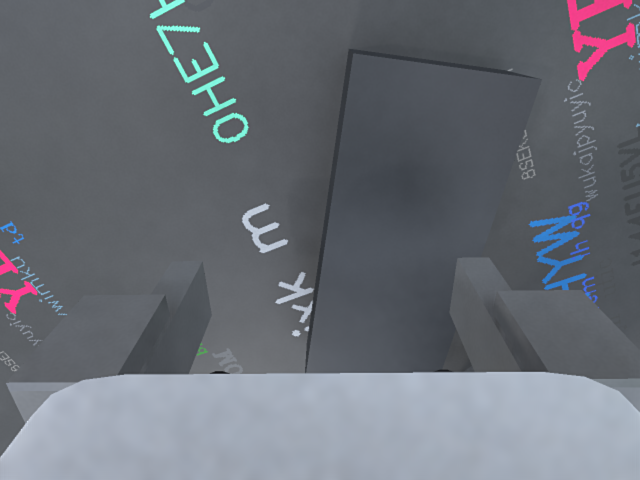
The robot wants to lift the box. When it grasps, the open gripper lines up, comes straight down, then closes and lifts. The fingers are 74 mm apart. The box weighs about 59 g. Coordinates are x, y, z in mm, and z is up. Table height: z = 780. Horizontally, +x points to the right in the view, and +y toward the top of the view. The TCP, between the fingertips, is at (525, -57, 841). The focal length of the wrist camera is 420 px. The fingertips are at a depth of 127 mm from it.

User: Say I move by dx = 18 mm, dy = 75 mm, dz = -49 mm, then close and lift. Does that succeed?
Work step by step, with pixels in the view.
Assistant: Open fingertips: (272, 10) and (502, 5)
Their height above the table: 12 mm
Way in: clear.
Between the pads: nothing. They close 2 mm to the side of it.
Answer: No.

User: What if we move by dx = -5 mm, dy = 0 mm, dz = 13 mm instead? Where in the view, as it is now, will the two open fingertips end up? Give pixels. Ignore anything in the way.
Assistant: (178, 314) and (447, 311)

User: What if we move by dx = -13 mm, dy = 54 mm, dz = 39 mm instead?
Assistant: (23, 146) and (484, 137)

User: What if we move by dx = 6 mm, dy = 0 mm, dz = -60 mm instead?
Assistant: (256, 210) and (429, 208)
